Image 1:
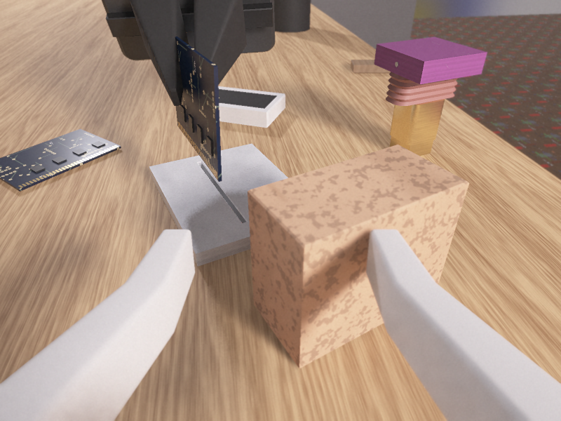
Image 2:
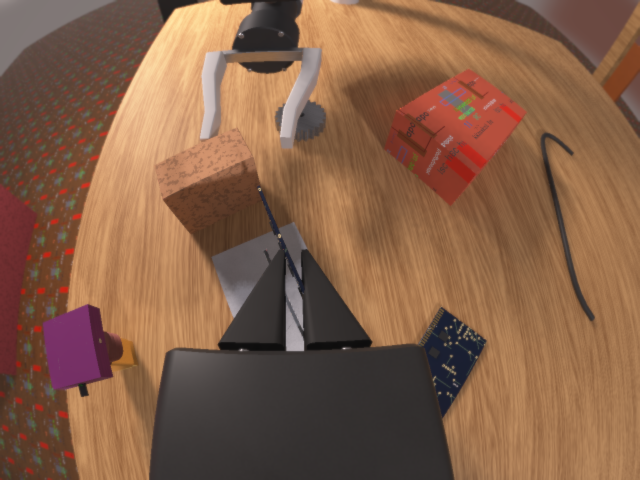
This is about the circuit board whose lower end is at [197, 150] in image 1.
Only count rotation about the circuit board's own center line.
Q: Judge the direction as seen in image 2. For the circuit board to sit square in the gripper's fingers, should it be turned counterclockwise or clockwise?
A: clockwise

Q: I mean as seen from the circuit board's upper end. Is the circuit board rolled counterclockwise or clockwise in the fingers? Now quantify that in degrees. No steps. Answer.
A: counterclockwise, 22°

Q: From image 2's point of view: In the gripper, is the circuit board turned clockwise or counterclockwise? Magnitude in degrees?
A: counterclockwise, 22°
